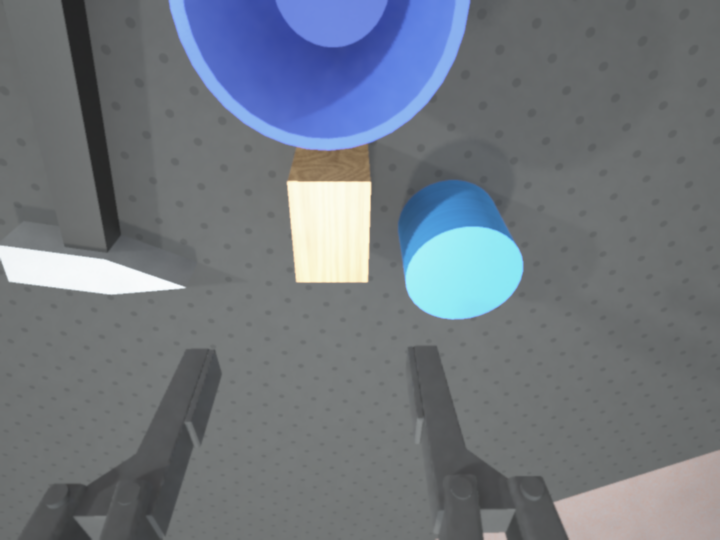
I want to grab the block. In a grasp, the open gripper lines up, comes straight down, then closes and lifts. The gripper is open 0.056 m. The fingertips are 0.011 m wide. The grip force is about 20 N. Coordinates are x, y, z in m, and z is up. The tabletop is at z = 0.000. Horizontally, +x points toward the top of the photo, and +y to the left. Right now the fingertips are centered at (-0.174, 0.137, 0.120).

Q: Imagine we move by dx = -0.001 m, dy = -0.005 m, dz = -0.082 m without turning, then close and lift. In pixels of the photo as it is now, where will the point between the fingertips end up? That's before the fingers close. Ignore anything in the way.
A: (337, 221)

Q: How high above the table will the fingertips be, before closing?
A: 0.038 m

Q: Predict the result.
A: It's held firmly, and lifts cleanly.

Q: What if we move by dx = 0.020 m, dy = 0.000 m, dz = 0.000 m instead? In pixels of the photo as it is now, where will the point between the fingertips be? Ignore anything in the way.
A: (308, 310)

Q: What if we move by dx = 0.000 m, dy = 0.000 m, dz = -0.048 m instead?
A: (321, 265)
